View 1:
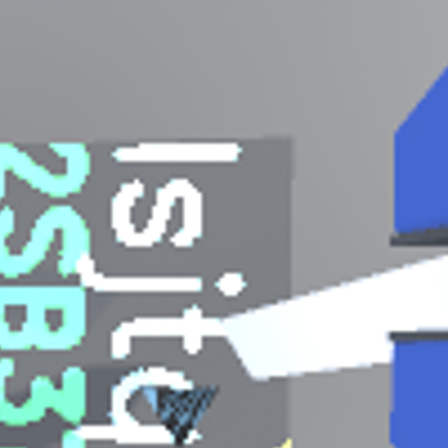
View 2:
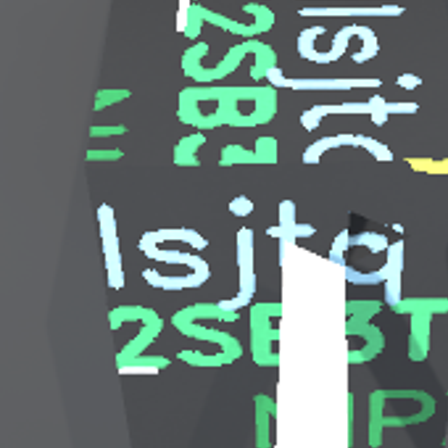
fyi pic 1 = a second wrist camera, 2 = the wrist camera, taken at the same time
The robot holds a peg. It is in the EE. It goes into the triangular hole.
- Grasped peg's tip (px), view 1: (253, 340)
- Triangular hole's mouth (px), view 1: (179, 408)
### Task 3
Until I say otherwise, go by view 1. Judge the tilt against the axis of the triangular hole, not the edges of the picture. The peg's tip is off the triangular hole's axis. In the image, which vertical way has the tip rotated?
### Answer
Down
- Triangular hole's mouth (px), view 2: (369, 237)
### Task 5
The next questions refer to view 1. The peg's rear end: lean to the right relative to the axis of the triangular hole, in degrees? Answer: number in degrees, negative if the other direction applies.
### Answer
4
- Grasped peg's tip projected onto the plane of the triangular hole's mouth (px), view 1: (232, 343)
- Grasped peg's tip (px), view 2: (305, 267)
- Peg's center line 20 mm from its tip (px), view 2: (302, 404)
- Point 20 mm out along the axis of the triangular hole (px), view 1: (215, 412)
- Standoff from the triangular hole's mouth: 10.4 mm
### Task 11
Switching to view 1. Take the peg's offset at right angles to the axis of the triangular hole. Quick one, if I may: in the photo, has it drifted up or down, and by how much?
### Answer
Up, 7.6 mm
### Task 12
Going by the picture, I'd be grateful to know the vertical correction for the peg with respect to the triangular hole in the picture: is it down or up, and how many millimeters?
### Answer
Down, 7.6 mm
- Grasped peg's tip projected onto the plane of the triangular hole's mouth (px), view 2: (302, 203)
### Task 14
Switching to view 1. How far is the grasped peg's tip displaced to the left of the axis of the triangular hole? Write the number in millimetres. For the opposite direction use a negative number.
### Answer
-5.6
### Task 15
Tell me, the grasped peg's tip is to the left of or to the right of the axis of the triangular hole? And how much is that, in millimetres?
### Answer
Right, 5.6 mm
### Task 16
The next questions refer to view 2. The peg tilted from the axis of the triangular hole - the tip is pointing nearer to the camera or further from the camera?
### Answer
Further
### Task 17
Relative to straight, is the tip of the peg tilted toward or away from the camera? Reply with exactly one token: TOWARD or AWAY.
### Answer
AWAY
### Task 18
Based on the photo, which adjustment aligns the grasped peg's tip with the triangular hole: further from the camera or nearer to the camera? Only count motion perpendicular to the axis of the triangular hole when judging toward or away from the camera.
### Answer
Further
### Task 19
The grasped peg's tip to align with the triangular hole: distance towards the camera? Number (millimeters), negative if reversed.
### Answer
-5.9
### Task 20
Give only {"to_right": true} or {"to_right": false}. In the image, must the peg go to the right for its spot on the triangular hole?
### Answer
{"to_right": true}
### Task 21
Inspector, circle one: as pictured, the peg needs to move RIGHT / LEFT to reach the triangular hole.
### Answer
Right
